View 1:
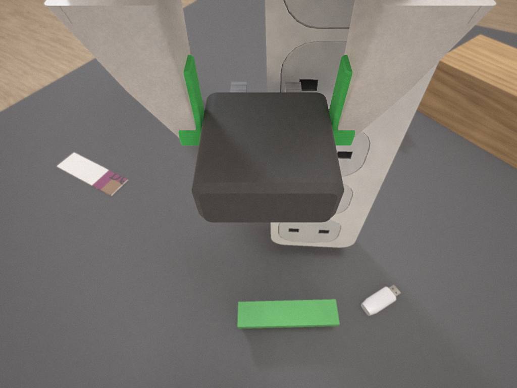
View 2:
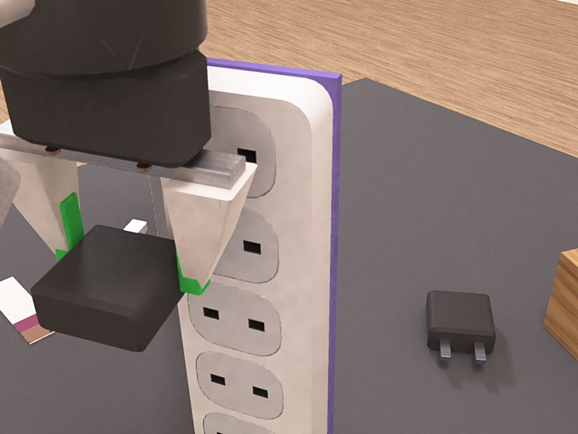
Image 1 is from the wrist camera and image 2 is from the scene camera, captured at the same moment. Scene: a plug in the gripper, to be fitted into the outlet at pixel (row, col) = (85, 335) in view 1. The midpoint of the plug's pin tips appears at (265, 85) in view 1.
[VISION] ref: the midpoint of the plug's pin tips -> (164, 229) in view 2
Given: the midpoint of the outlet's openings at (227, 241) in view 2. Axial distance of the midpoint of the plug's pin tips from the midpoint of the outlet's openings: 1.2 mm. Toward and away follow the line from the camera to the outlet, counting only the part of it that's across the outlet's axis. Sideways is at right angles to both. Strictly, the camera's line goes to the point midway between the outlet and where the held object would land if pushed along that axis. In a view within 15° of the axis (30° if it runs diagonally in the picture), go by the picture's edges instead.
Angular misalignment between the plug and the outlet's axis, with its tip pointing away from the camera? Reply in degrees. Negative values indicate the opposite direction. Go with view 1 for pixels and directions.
-1
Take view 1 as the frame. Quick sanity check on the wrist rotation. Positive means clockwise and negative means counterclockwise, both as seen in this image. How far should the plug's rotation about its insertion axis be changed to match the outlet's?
-2°
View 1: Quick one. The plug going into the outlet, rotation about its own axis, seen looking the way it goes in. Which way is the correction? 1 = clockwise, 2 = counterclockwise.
2
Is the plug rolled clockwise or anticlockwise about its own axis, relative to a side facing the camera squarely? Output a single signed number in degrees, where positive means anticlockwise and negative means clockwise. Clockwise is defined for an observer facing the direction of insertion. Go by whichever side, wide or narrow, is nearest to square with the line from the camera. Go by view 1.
-1
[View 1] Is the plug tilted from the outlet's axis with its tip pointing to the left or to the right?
Left
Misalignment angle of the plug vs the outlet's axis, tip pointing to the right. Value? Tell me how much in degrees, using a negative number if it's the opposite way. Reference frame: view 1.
-4
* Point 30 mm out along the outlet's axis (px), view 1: (341, 136)
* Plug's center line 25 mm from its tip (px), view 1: (266, 127)
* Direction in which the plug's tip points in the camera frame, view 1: [0.00, -0.82, 0.57]
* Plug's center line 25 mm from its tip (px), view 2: (135, 263)
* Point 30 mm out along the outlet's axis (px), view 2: (190, 284)
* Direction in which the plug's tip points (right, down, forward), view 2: [0.31, -0.52, 0.79]
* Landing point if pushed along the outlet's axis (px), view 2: (166, 227)
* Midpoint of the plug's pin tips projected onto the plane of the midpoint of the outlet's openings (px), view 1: (266, 83)
